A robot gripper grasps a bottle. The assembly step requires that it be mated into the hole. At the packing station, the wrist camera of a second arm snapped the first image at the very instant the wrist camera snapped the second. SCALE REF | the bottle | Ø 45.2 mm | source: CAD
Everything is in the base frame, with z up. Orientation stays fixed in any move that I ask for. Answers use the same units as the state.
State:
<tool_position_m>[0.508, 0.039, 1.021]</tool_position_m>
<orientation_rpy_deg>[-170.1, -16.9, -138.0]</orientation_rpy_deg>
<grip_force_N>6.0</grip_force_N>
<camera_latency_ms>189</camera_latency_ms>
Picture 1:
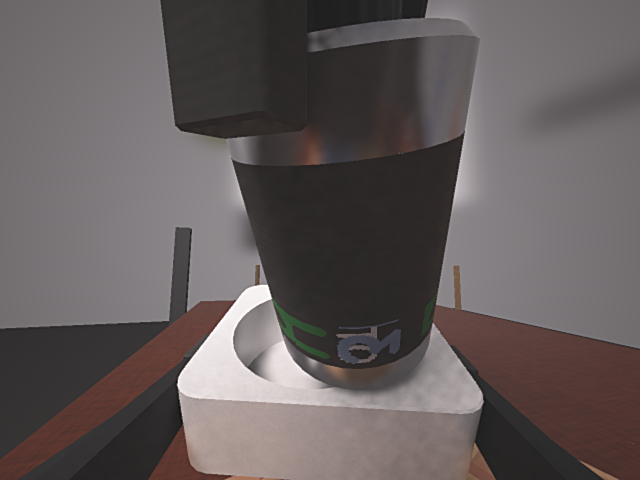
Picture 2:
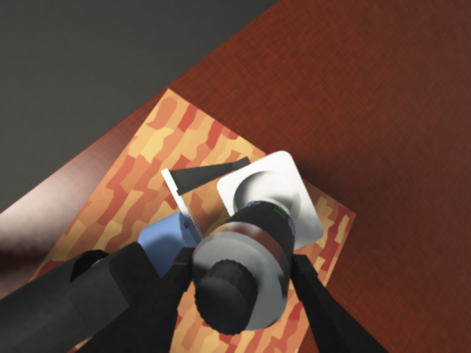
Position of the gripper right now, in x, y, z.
[0.508, 0.039, 1.021]

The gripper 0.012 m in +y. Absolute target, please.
[0.508, 0.051, 1.021]

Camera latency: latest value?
189 ms
